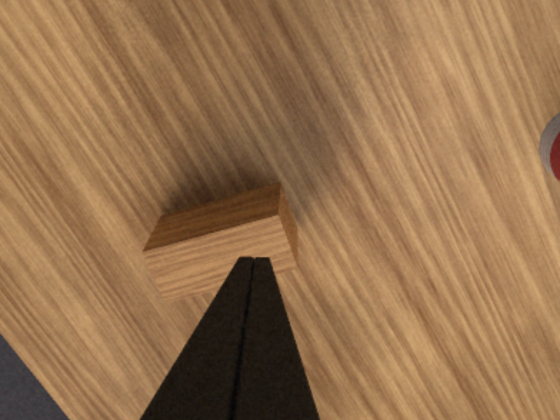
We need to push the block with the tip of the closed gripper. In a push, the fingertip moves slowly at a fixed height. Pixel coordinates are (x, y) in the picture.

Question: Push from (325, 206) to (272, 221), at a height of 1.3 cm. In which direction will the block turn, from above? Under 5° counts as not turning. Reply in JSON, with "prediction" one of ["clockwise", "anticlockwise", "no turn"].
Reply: {"prediction": "no turn"}
